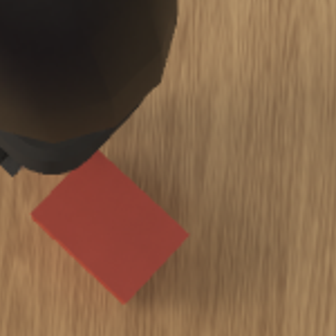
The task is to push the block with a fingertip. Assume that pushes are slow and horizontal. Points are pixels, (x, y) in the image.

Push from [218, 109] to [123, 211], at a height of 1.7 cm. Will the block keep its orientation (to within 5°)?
Yes
